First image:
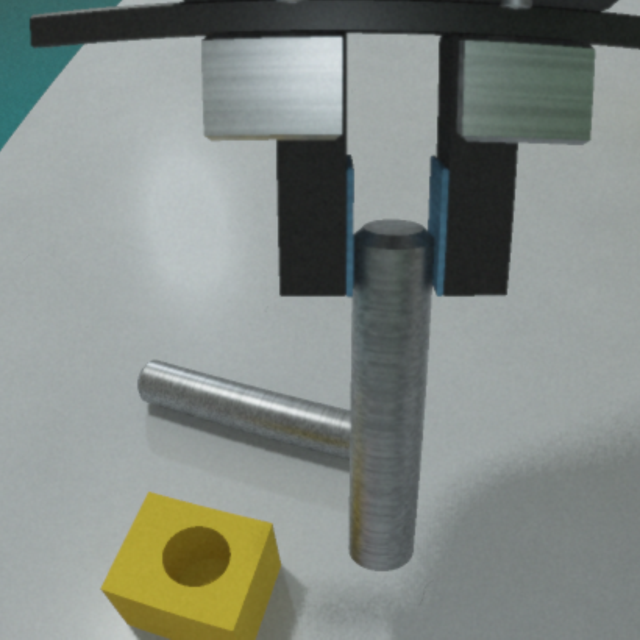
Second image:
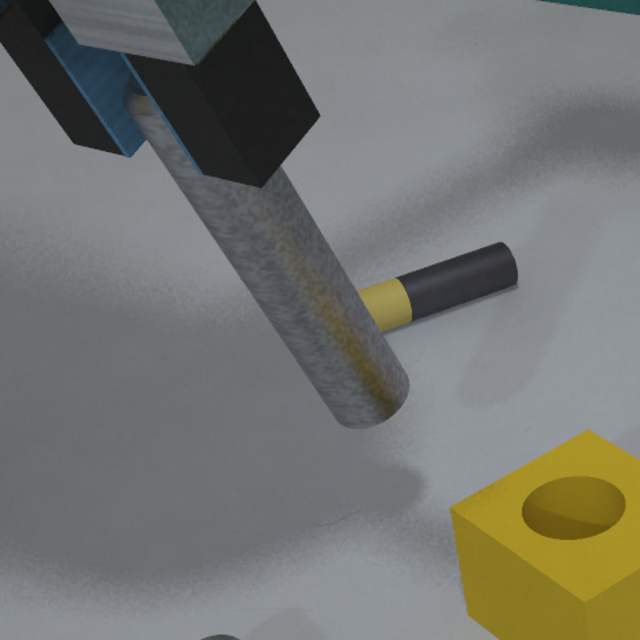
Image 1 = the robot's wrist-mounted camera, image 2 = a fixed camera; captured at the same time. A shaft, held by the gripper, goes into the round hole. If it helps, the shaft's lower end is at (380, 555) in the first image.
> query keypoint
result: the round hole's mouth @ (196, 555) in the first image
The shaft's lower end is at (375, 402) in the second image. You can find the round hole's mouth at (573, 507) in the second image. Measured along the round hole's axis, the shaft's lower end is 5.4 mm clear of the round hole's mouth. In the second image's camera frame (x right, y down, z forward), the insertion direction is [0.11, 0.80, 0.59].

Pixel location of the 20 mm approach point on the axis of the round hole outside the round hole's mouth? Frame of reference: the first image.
(178, 515)
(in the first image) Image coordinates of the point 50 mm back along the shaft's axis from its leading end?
(389, 365)
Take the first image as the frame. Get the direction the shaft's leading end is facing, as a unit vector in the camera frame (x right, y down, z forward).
[0.00, 0.95, 0.32]
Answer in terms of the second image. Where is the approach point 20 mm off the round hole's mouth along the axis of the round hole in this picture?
(562, 407)
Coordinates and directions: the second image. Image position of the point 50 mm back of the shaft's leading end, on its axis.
(248, 205)
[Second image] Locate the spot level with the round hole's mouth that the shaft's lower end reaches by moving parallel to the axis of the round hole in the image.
(379, 427)
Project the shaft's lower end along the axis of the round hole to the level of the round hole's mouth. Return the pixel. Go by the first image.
(380, 565)
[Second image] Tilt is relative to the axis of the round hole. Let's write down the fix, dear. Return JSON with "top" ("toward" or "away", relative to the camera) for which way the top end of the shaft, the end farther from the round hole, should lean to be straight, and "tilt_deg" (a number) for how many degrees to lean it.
{"top": "away", "tilt_deg": 14}
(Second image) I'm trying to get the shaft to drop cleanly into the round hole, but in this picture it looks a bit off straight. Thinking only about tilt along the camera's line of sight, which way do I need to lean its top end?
Away from the camera
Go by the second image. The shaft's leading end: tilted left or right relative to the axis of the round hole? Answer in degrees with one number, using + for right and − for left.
+15
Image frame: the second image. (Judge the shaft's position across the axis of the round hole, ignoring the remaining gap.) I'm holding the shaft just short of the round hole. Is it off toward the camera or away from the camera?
It's off away from the camera.
